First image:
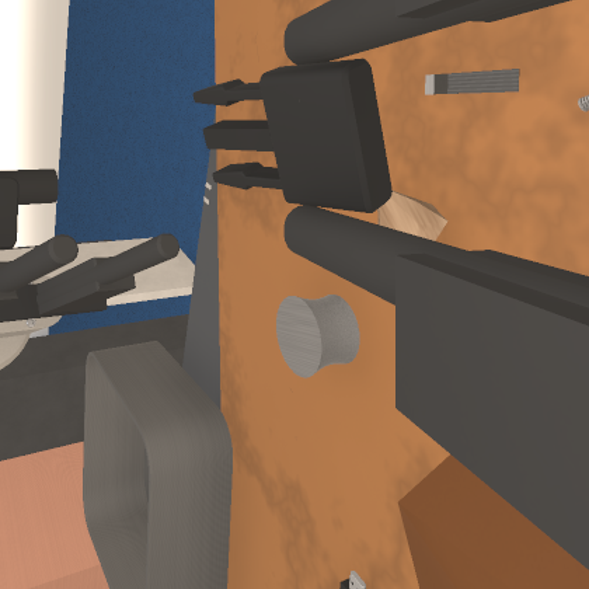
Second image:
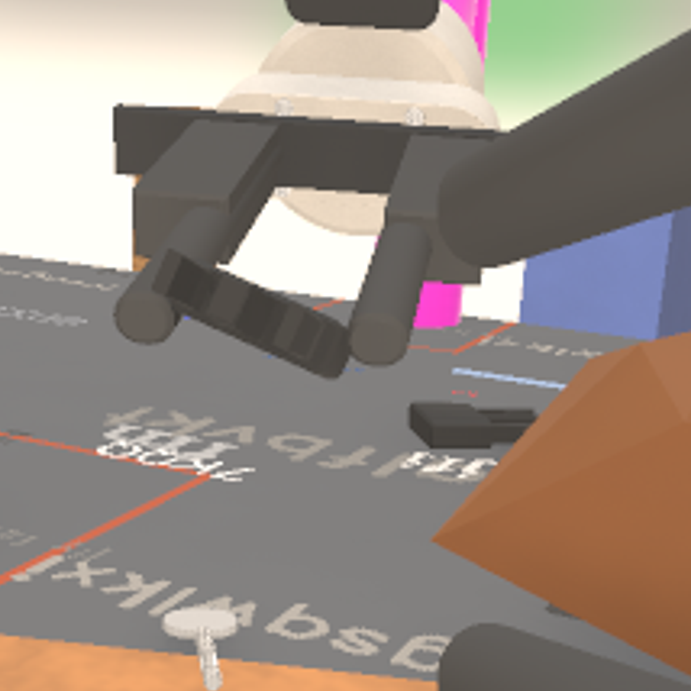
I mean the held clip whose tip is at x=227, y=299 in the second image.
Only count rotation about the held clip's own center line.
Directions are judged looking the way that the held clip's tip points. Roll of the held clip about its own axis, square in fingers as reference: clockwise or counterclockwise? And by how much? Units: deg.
Counterclockwise, 19°

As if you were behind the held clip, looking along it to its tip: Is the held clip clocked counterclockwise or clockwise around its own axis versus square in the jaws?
Counterclockwise

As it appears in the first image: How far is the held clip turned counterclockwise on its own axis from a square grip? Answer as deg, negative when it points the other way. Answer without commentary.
19
